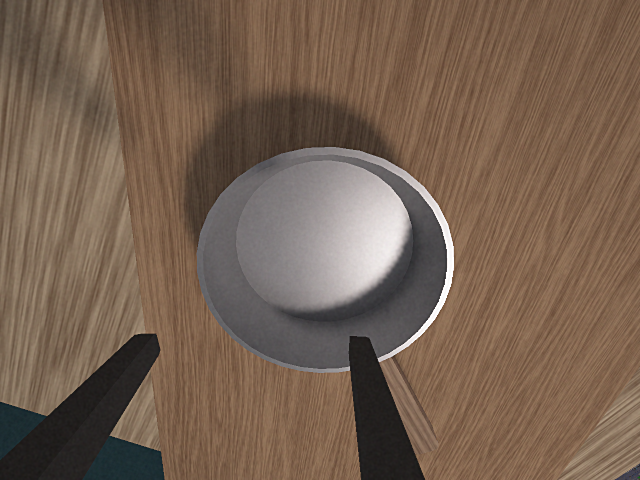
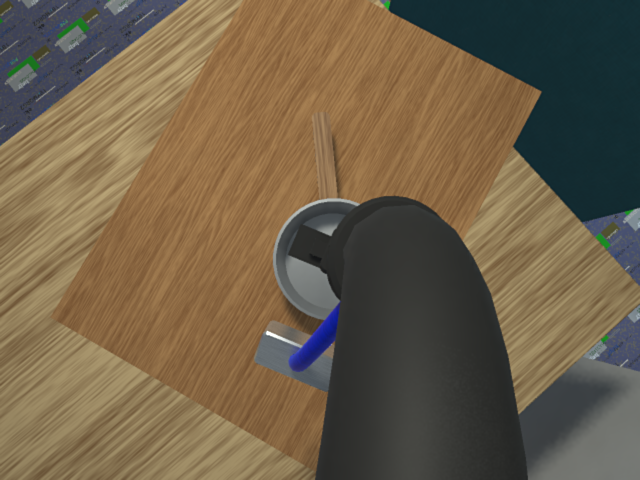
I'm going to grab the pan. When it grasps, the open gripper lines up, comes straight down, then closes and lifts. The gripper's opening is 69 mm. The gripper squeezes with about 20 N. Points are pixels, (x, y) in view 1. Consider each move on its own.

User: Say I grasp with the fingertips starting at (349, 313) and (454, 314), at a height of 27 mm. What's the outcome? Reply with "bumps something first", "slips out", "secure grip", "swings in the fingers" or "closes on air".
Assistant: swings in the fingers

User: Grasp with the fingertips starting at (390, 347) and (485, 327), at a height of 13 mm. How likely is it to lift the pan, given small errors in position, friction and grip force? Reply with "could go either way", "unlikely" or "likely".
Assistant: unlikely
